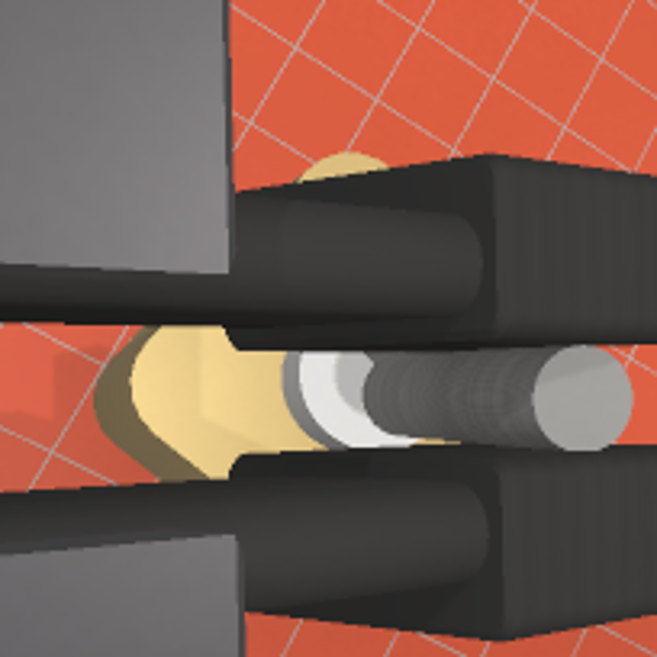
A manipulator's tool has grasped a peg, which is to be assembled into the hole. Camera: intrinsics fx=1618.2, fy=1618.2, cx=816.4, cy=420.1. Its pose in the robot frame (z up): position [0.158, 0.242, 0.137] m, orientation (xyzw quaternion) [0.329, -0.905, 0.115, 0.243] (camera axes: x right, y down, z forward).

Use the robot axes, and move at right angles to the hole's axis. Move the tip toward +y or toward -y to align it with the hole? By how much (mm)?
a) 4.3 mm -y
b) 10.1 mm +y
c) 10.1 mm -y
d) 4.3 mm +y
a
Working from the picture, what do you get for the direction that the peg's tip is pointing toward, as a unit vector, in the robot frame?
[0.06, -0.04, -1.00]
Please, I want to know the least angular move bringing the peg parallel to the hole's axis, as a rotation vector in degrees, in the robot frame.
[2, 4, 0]
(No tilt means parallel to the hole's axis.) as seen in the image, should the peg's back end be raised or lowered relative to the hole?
it should be raised.
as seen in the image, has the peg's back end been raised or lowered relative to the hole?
it's been lowered.
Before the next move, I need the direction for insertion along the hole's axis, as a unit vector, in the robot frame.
[0.00, 0.00, -1.00]
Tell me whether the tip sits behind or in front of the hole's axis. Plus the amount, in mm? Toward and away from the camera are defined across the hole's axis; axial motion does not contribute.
3.9 mm in front
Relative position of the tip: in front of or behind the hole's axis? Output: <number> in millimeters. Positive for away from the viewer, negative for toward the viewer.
-3.9
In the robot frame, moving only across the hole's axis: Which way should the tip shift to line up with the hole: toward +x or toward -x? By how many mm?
0.7 mm -x
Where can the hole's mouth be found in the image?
x=377, y=374
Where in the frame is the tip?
x=403, y=395
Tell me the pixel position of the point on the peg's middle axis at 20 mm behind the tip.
x=507, y=397
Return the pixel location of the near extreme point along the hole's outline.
x=338, y=383
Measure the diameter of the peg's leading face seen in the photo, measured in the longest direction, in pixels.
83
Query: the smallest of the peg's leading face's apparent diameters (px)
81
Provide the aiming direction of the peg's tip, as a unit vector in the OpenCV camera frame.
[-0.53, -0.02, 0.85]
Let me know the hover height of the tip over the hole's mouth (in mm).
18.2
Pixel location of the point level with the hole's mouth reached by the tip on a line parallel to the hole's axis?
x=337, y=408
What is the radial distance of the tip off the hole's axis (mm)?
4.4
